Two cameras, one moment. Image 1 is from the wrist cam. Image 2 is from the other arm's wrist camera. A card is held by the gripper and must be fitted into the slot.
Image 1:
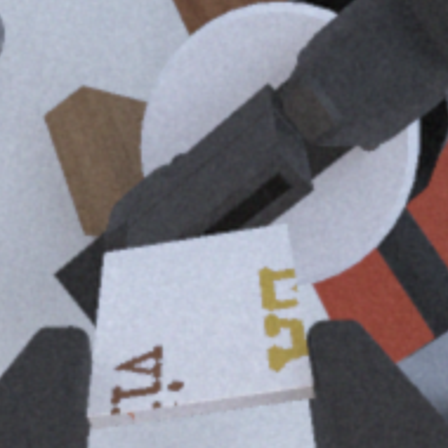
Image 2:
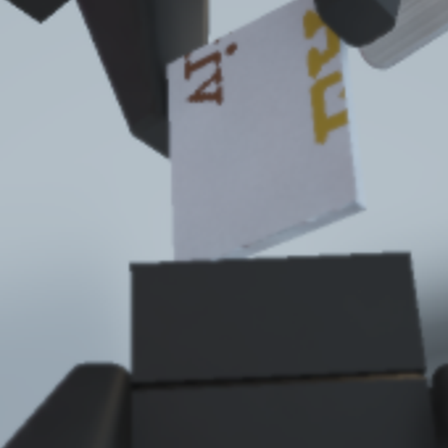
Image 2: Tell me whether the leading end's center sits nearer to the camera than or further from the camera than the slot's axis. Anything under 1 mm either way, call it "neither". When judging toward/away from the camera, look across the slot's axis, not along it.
Further
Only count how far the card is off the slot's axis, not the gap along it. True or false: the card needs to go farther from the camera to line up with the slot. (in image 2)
False
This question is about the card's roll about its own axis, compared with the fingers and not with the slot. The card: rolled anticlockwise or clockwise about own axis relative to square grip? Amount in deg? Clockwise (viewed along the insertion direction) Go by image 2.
Anticlockwise, 9°
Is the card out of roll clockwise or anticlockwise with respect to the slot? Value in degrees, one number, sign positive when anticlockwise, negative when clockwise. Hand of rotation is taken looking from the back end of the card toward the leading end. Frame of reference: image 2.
-32
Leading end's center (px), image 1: (196, 244)
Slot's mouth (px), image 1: (215, 237)
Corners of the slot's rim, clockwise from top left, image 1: (144, 281), (278, 175), (291, 189), (157, 293)
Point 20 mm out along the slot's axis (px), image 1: (219, 324)
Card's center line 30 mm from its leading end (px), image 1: (199, 395)
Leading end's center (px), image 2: (266, 244)
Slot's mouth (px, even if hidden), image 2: (270, 275)
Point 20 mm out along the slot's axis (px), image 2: (259, 126)
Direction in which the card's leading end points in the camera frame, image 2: [0.06, 0.91, -0.40]
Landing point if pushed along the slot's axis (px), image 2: (270, 296)
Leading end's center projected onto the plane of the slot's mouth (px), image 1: (195, 217)
